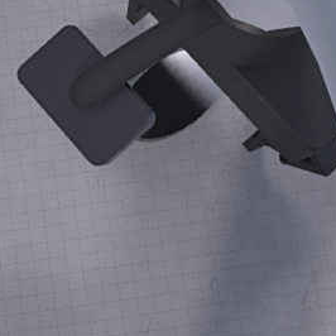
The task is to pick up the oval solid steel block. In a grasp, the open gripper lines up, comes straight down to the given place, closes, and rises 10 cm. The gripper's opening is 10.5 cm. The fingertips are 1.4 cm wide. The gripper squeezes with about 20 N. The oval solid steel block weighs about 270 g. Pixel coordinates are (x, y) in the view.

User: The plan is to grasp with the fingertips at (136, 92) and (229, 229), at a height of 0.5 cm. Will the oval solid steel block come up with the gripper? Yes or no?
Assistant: No
